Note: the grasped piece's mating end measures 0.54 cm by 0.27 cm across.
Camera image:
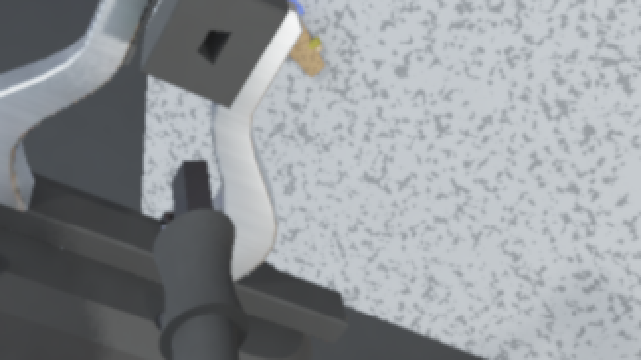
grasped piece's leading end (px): (187, 173)
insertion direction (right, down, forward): [0.08, -0.66, 0.75]
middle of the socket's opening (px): (212, 45)

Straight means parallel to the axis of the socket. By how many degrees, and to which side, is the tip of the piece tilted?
5° to the left

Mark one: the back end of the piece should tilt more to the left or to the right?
left
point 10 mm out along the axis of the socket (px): (212, 84)
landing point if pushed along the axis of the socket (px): (191, 61)
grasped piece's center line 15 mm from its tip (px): (197, 270)

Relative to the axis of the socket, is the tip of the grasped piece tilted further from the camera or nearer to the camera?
nearer

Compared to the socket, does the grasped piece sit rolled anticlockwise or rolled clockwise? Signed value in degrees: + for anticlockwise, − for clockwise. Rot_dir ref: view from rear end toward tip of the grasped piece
3
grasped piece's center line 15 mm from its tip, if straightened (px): (184, 259)

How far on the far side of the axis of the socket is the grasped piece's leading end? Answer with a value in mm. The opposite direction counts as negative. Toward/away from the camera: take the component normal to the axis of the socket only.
2.6
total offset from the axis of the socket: 3.8 mm
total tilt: 9°
